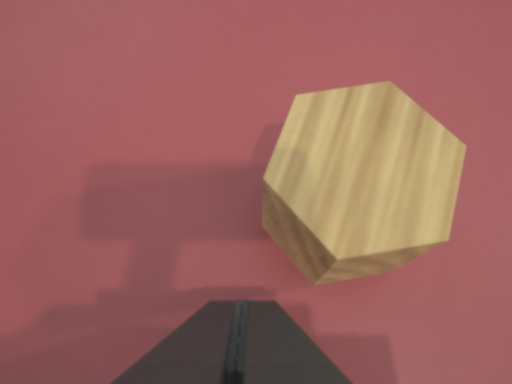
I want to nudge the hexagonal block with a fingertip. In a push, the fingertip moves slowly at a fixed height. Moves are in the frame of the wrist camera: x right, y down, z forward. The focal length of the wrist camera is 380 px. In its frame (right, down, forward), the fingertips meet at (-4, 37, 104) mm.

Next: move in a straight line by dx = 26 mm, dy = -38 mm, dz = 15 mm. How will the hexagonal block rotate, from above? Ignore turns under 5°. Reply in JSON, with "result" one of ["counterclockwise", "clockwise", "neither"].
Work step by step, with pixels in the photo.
The push goes from (242, 326) to (325, 187).
In the photo, it goes mostly up.
The center of mass is at (348, 192). Projected to the push's height, it's at (342, 202).
The push's line passes left of the center of mass.
Pushing up, left of the center of mass, turns it clockwise.
Answer: {"result": "clockwise"}
